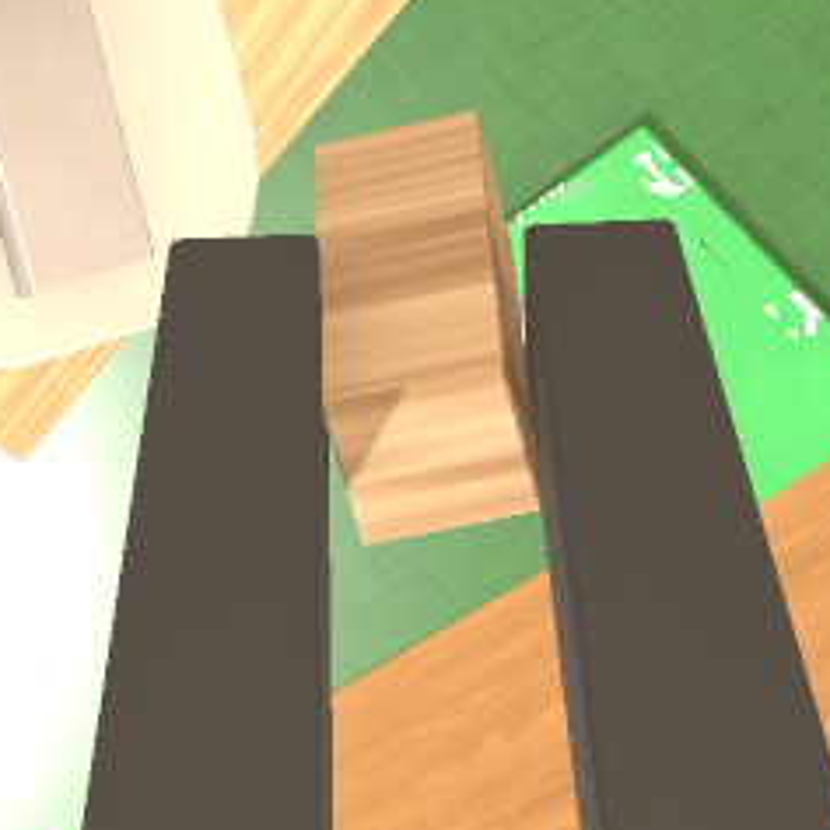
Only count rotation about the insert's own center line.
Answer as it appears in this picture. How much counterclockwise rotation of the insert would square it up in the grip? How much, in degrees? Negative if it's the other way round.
-12
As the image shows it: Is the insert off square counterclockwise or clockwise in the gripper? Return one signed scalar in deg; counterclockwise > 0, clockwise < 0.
12
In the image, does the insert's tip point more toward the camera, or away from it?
away
